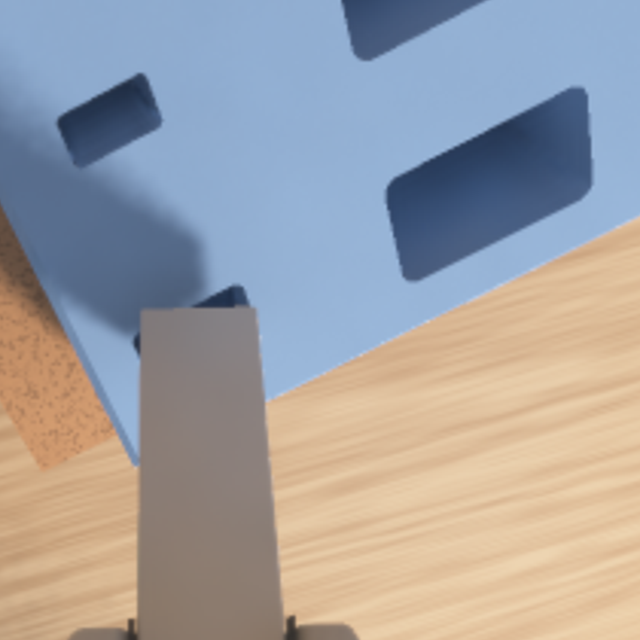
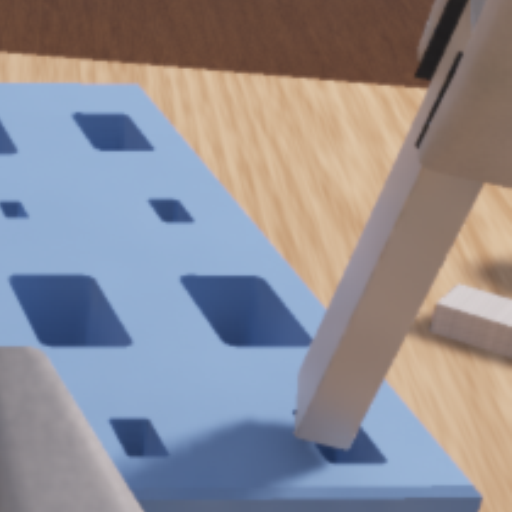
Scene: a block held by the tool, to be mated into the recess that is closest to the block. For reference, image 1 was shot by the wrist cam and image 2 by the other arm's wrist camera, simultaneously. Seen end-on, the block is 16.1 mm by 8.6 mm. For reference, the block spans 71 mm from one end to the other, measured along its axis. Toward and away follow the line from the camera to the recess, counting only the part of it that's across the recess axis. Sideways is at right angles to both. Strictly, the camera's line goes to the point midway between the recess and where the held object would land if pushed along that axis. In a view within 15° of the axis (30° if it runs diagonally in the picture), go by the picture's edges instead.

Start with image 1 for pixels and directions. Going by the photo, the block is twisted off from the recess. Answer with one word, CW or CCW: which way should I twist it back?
CCW
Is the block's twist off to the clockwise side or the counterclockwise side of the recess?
clockwise
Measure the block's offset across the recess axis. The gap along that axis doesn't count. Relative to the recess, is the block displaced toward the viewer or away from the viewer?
Toward the viewer
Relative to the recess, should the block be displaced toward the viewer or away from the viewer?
Away from the viewer
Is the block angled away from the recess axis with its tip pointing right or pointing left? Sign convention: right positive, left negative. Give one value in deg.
16.6
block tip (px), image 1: x=198, y=333
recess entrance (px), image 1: x=196, y=337
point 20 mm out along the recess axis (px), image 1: x=239, y=413
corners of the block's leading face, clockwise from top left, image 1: x=139, y=308, x=257, y=305, x=255, y=357, x=142, y=360
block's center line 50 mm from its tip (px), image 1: x=208, y=608
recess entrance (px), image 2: x=338, y=435
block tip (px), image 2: x=322, y=410
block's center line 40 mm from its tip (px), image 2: x=416, y=215
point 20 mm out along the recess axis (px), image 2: x=367, y=324
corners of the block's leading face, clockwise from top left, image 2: x=297, y=370, x=350, y=382, x=348, y=451, x=293, y=438
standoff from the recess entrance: 4.7 mm
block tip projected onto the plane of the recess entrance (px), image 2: x=316, y=435
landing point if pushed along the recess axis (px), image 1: x=188, y=316
